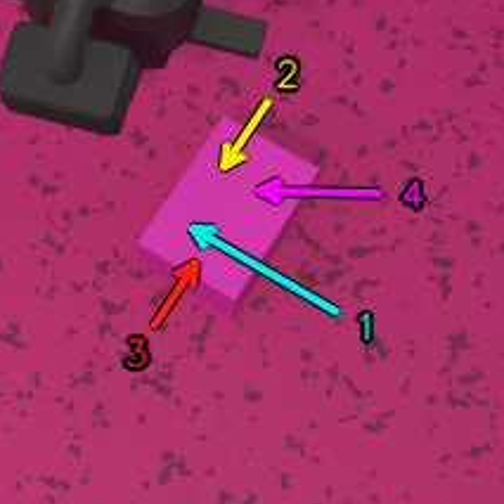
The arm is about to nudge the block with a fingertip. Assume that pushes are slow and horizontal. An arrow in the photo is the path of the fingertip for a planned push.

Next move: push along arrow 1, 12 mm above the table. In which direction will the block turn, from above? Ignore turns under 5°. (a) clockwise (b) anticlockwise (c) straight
a
